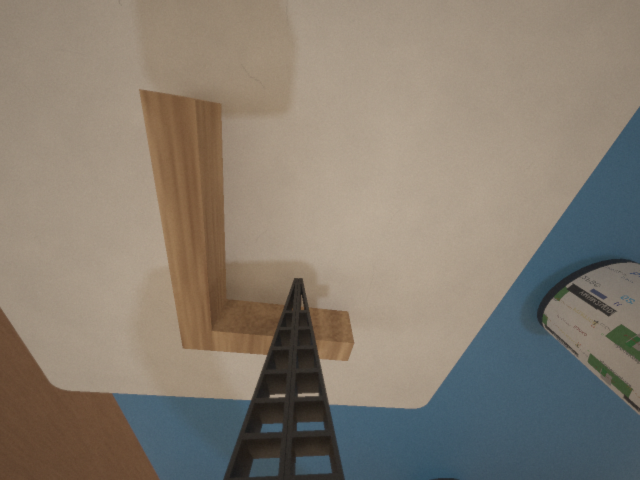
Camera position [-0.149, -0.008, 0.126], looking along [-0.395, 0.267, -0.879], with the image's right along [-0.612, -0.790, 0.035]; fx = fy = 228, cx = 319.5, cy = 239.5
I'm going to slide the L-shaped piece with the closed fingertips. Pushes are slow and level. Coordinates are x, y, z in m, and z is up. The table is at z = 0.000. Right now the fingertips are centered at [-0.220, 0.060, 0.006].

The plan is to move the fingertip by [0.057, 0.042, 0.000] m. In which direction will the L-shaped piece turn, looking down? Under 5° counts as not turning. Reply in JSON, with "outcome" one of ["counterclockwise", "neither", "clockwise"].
{"outcome": "neither"}
